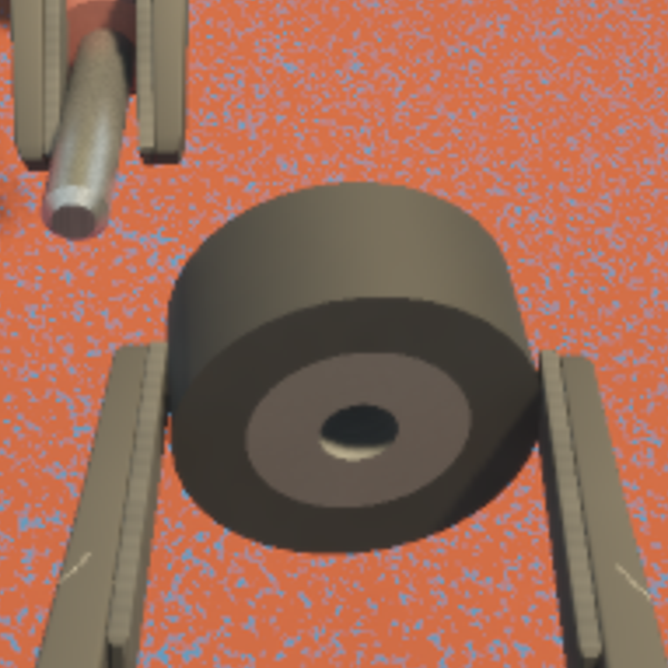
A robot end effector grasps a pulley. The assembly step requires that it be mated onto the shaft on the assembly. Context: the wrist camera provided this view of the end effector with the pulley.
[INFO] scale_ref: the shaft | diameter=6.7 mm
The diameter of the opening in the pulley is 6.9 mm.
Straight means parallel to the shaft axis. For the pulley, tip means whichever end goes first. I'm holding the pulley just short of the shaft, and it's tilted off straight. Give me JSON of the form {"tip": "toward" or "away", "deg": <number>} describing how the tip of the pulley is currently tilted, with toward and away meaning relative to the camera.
{"tip": "toward", "deg": 3.6}

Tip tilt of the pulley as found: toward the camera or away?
As found, the tip is tilted 3.6° toward the camera.

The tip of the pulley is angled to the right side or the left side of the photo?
It is angled to the left side.

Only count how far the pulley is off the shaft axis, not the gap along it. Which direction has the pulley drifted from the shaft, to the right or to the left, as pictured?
It has drifted to the right.

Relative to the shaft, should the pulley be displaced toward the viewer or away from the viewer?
Toward the viewer

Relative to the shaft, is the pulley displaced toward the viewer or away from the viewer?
Away from the viewer

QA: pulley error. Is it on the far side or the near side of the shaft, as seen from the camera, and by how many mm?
Far side, 2.6 mm
